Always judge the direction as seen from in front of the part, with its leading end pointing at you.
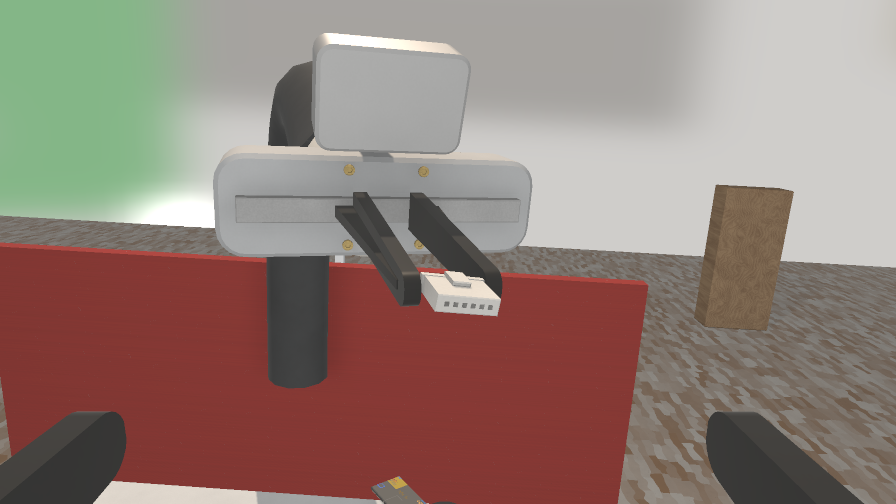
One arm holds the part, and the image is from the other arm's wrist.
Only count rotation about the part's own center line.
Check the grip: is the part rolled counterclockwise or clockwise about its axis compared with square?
clockwise
